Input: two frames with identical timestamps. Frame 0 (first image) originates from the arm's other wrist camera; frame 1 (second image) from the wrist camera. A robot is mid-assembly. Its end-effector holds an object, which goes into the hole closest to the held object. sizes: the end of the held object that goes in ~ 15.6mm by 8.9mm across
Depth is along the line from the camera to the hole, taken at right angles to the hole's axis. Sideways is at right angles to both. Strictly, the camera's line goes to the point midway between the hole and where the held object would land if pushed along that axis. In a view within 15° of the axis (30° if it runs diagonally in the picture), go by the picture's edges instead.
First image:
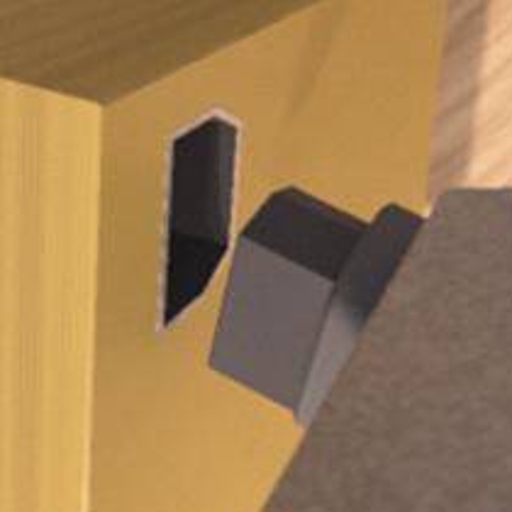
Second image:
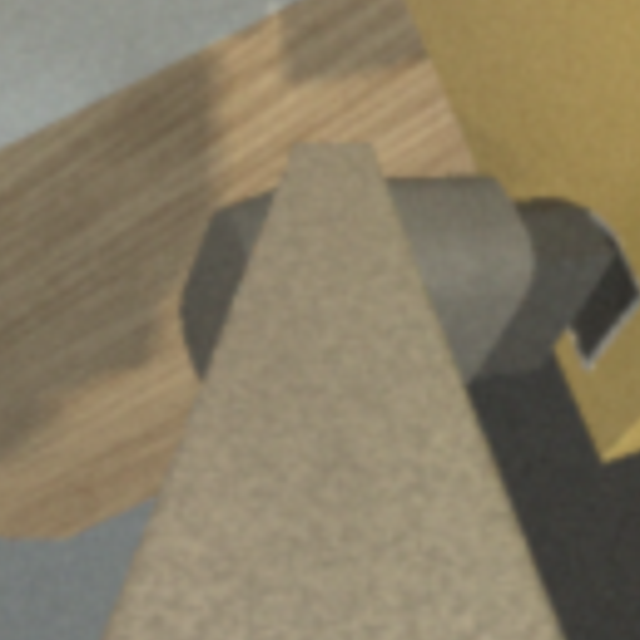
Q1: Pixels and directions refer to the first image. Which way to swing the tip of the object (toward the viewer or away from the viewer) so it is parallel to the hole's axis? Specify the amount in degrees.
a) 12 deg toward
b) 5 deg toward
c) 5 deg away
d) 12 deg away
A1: d
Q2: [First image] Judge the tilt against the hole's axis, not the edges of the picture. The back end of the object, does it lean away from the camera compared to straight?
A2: Yes
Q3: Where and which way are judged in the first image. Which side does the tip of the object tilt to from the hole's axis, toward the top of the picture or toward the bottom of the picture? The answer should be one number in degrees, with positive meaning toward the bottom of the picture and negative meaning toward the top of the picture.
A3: -9
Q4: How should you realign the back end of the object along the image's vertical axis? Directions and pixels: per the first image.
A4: Tilt it up
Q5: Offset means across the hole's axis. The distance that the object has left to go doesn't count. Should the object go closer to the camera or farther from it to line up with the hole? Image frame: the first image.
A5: Closer
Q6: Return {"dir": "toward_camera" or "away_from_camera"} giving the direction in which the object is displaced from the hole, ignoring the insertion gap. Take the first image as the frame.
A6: {"dir": "away_from_camera"}
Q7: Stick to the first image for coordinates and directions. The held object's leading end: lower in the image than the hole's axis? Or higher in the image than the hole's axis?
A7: Lower
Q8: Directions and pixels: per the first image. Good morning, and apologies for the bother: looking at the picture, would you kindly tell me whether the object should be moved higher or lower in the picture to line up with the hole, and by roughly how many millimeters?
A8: Higher, by 3 mm
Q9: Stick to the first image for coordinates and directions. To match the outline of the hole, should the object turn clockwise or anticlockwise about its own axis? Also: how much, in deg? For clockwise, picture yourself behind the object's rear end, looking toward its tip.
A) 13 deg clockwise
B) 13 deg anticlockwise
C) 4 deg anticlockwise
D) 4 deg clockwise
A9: A
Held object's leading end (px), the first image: (249, 264)
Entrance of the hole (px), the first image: (202, 210)
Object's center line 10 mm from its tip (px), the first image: (359, 319)
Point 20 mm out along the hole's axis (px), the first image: (431, 277)
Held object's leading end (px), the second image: (557, 275)
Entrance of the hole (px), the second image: (591, 286)
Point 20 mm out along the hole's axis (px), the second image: (380, 343)
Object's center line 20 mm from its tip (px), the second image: (347, 291)
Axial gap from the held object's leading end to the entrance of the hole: 4 mm
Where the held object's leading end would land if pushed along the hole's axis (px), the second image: (602, 262)
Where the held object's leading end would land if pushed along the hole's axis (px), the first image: (203, 250)
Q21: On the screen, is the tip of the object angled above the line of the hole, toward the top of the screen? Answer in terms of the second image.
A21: No
